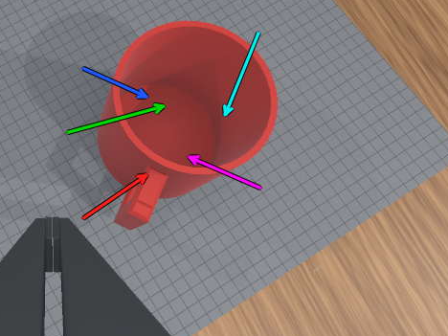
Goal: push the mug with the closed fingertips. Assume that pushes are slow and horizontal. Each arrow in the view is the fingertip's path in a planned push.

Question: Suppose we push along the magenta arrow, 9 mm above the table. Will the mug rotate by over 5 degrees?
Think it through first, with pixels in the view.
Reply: The push goes from (260, 187) to (189, 157).
In the view, it goes mostly left.
The center of mass is at (167, 130). Projected to the push's height, it's at (157, 142).
The push's line passes through the center of mass.
Pushing left, through the center of mass, slides it with almost no turn.
Answer: No
